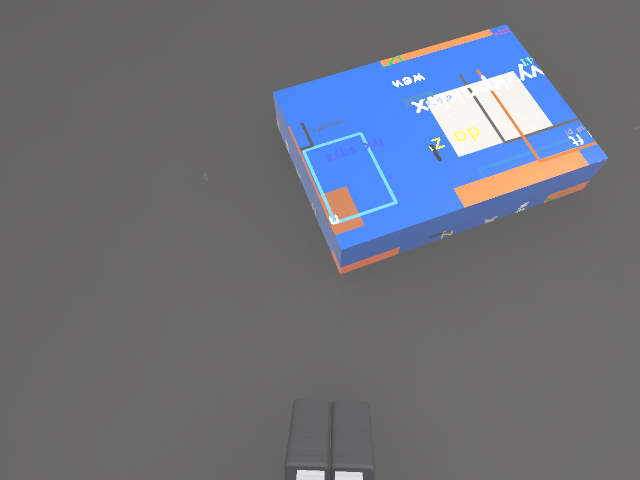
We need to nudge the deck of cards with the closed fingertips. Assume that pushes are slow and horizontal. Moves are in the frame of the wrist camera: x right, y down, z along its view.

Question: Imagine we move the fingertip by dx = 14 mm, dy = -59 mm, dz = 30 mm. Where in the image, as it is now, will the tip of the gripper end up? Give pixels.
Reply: (374, 196)

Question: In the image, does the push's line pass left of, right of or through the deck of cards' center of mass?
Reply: Left of it

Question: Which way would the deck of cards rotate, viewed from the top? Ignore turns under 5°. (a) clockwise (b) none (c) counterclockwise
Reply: a
